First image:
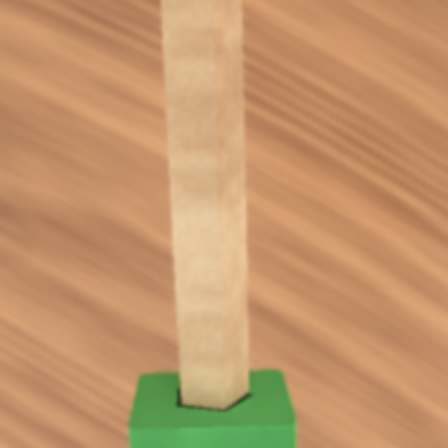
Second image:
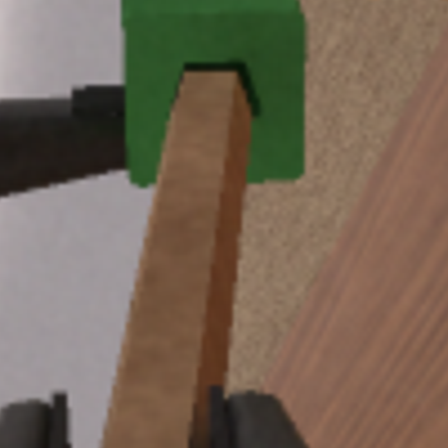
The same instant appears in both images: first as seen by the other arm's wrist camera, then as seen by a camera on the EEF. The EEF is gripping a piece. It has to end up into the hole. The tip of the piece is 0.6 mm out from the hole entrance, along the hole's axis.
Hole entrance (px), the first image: (211, 396)
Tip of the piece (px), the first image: (212, 392)
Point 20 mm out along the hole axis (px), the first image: (206, 198)
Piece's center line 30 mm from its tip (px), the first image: (200, 89)
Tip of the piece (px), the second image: (210, 103)
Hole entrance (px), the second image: (215, 100)
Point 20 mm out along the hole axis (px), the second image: (232, 201)
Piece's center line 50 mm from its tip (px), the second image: (160, 422)
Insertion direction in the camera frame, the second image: [-0.04, -0.45, 0.89]
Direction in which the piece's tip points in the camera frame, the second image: [0.08, -0.44, 0.89]
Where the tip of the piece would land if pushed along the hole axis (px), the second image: (210, 101)
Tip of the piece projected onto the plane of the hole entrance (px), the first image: (212, 397)
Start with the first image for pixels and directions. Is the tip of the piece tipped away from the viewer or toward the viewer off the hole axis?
Away
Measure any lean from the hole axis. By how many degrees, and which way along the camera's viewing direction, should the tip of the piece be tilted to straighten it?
7° toward the camera
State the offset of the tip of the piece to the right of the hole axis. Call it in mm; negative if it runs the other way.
+0.1
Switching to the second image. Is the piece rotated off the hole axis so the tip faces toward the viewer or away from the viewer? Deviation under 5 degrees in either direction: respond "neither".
neither
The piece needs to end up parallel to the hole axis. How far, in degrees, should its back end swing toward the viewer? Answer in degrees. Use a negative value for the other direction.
-1
